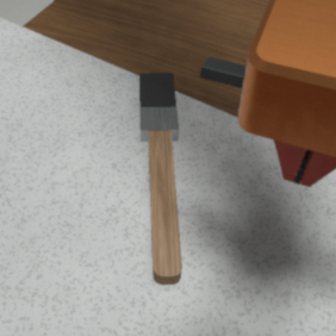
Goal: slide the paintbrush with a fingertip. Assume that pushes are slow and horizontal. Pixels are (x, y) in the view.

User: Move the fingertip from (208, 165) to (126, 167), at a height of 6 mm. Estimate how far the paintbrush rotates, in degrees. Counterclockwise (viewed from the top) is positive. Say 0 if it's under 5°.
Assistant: -26

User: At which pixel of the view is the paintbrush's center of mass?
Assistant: (160, 149)

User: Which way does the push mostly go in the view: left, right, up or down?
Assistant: left
